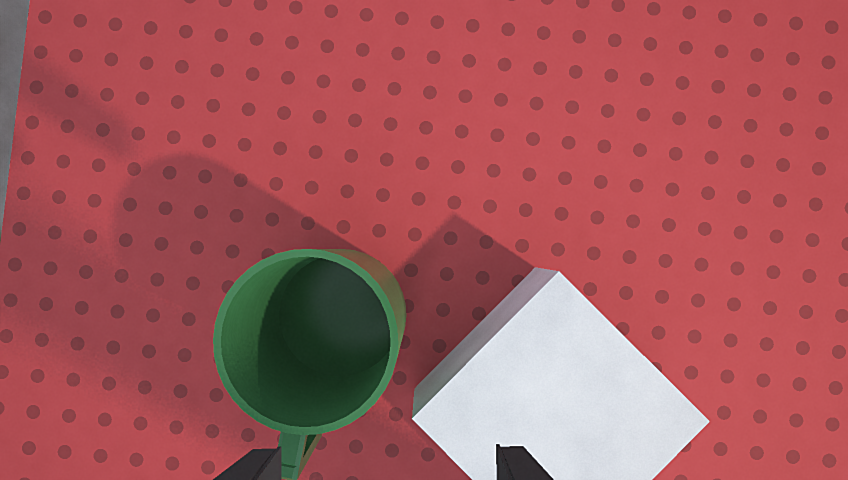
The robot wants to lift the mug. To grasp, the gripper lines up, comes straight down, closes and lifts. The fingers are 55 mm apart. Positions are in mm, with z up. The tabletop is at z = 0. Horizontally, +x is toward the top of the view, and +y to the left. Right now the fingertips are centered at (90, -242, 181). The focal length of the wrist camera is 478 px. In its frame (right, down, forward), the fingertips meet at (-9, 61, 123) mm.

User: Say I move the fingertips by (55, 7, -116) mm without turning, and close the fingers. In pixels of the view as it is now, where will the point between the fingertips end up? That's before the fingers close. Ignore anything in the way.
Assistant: (392, 255)

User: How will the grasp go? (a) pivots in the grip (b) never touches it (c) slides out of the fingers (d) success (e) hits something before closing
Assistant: e
